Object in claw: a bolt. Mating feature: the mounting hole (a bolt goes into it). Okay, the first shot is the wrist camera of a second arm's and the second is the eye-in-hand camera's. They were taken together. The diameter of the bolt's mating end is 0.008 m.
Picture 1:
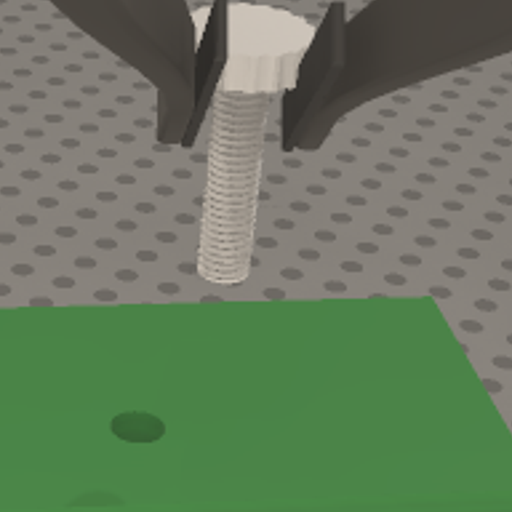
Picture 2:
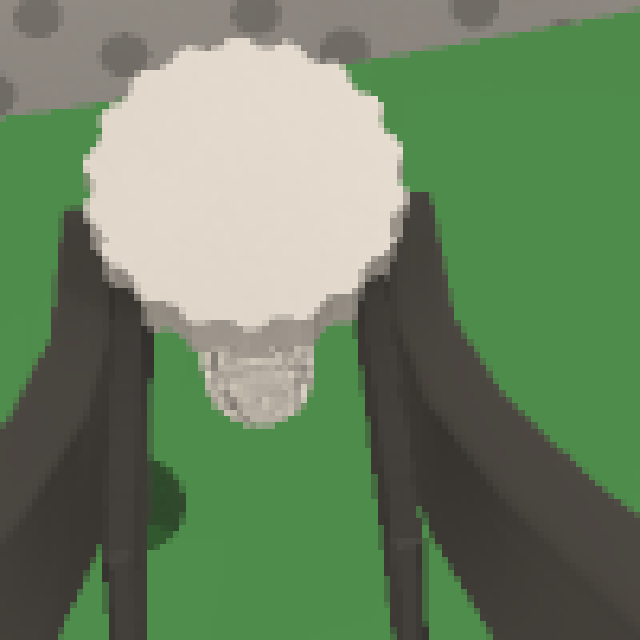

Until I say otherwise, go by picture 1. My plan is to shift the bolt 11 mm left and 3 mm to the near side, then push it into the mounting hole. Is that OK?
Yes. It's already straight, so go ahead.
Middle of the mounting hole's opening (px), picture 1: (137, 427)
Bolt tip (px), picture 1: (223, 271)
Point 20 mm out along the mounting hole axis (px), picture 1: (146, 318)
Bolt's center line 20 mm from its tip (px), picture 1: (235, 152)
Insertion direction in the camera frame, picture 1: [-0.04, 0.86, 0.50]
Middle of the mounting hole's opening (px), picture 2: (131, 504)
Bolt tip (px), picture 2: (258, 377)
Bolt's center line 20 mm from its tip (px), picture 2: (252, 287)
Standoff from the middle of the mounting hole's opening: 28 mm
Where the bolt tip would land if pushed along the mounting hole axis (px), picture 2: (266, 477)
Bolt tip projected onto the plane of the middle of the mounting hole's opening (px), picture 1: (207, 423)

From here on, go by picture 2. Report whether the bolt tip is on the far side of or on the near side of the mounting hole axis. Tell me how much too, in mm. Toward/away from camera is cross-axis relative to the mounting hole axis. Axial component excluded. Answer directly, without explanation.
1 mm to the far side
